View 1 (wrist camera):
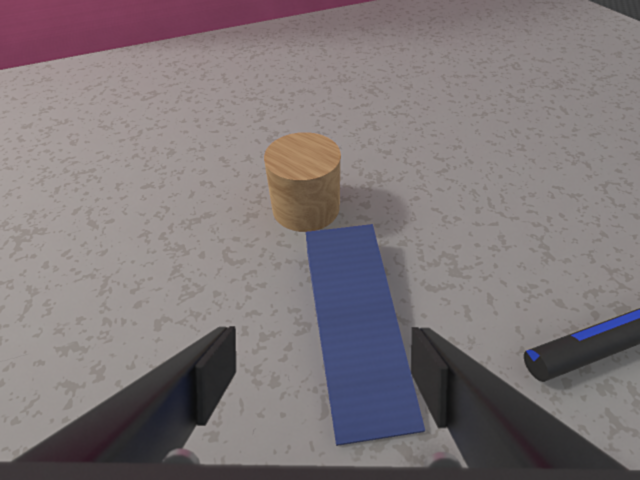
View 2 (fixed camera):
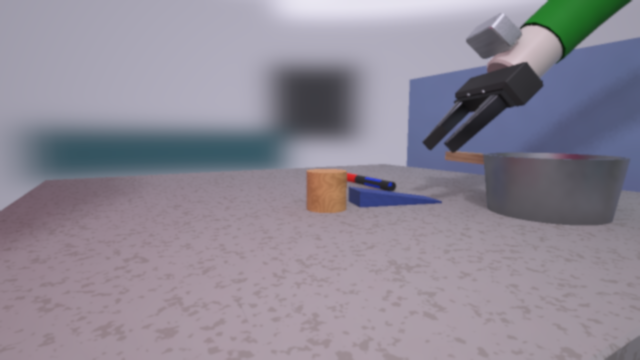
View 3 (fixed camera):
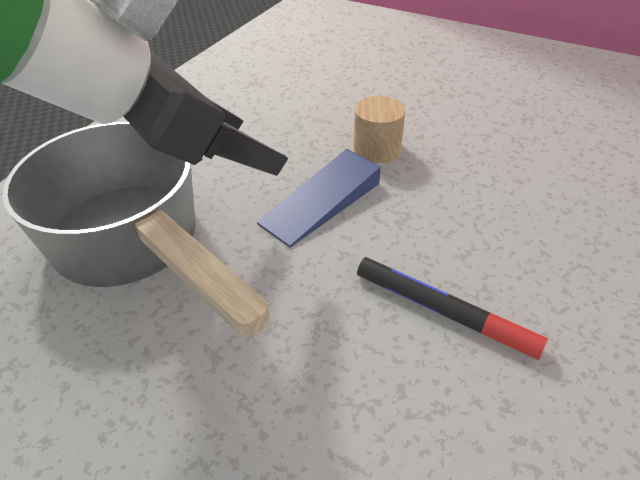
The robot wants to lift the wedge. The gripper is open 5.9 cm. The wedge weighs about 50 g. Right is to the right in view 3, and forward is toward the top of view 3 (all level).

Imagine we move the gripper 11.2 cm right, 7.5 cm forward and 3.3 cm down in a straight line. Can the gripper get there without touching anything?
No.
